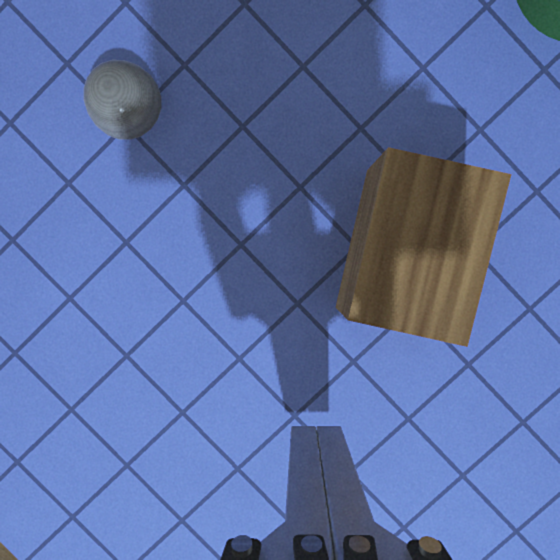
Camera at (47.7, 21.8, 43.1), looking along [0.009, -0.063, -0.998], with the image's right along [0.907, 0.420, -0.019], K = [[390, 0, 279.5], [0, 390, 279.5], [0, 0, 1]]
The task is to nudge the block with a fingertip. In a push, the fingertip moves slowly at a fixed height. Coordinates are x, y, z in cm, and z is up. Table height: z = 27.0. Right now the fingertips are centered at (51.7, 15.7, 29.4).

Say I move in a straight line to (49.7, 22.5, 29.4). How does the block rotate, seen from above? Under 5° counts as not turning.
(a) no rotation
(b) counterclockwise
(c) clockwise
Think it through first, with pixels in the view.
The push goes from (316, 456) to (346, 262).
In the view, it goes mostly up.
The center of mass is at (412, 249). Projected to the push's height, it's at (418, 249).
The push's line passes left of the center of mass.
Pushing up, left of the center of mass, turns it clockwise.
Answer: c

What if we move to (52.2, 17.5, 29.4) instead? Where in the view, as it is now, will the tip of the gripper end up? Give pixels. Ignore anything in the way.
(349, 418)
